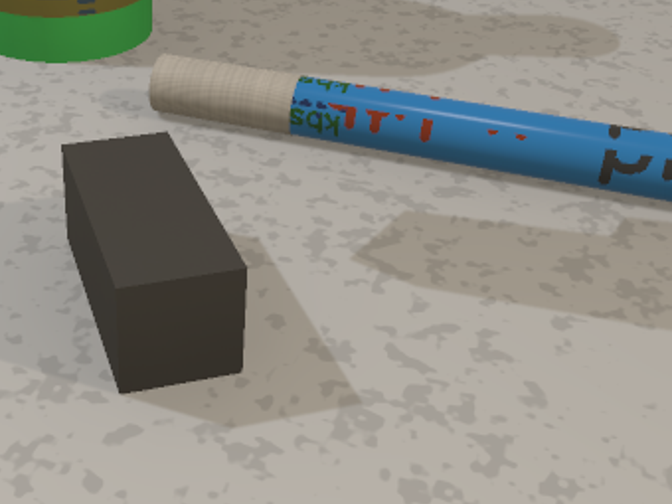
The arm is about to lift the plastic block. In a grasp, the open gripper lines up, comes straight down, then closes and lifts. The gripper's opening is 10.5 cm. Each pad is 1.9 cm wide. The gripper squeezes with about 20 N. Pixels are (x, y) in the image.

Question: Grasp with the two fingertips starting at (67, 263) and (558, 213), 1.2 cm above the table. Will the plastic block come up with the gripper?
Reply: Yes.
